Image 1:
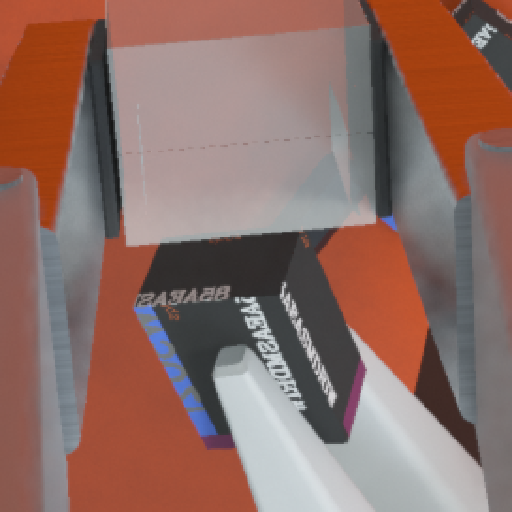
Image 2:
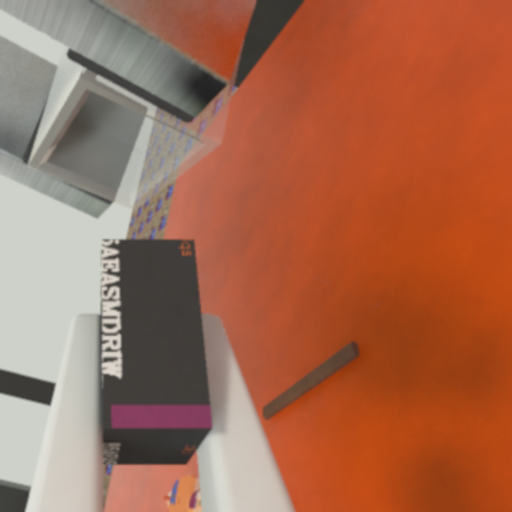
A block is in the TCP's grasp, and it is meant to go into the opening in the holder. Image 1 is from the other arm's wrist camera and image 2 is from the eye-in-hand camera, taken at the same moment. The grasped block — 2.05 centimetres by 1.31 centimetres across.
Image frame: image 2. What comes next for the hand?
Tilt the block's tail end 13.1° left and 14.3° away from the camera, pivoting on its leading end. Twist it 22.2° clockwise, as seen from its tail end. Shift the block 0.90 cm left and 0.65 cm towards the camera. Then guide it straight in.
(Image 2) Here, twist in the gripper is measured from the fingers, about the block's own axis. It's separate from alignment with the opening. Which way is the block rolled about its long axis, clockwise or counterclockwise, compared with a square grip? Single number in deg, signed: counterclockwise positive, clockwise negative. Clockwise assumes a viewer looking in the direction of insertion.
0.0
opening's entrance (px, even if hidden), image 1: (244, 193)
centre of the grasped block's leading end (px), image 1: (218, 264)
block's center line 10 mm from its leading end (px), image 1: (244, 320)
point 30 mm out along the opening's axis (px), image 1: (258, 406)
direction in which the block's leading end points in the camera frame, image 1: [-0.35, -0.79, -0.50]
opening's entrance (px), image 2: (112, 156)
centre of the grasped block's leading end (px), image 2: (142, 277)
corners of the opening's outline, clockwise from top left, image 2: (90, 96), (195, 144), (128, 201), (44, 166)
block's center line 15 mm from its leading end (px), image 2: (146, 365)
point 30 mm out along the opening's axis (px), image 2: (62, 344)
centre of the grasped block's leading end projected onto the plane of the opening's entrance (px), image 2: (163, 190)
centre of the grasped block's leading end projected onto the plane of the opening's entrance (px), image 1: (210, 157)
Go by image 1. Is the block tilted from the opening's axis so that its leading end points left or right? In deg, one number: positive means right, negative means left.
-17.0
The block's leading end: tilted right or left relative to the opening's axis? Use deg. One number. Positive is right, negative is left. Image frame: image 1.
-17.0
